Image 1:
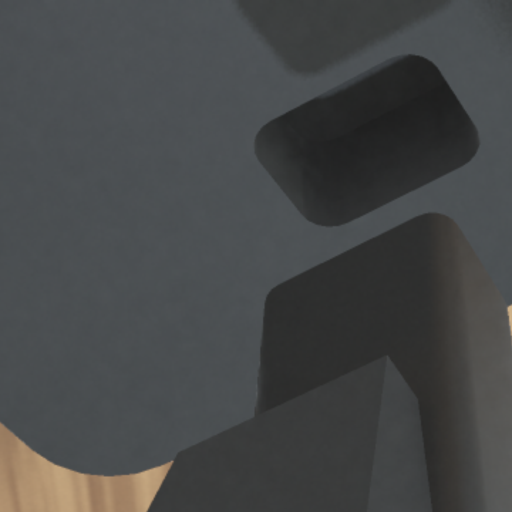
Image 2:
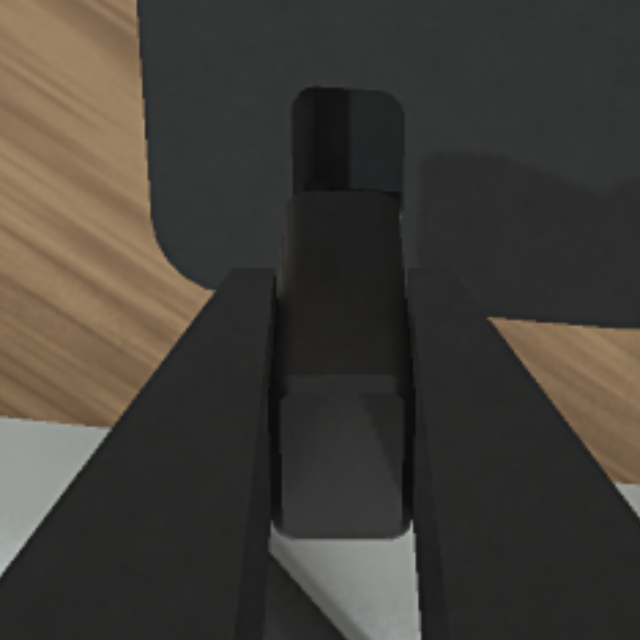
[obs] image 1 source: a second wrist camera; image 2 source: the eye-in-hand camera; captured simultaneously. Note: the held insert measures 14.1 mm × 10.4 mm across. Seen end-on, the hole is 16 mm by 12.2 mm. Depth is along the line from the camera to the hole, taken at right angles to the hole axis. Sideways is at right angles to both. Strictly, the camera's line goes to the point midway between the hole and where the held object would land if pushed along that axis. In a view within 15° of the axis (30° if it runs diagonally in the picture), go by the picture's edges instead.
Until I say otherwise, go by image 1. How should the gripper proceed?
Swing the held insert's back end 4° right and 11° farther from the camera, pivoting on its tip. Shift the held insert 3.9 mm farther from the camera. Then guide it straight in.
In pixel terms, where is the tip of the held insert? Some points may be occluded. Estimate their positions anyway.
x=386, y=301
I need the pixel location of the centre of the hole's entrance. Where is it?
x=367, y=144
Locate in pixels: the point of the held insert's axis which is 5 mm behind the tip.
x=387, y=344
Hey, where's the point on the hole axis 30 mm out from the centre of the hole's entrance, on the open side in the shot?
x=411, y=427
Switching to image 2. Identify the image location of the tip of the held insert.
x=341, y=258
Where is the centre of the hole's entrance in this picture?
x=347, y=160
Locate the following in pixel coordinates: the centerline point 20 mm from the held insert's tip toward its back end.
x=341, y=365
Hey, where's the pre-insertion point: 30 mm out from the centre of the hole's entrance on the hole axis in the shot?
x=282, y=280
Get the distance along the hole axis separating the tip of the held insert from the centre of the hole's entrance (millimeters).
22.2
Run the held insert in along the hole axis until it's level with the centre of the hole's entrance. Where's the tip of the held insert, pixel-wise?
x=381, y=172
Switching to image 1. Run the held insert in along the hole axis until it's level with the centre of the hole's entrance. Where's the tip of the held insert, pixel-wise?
x=356, y=105
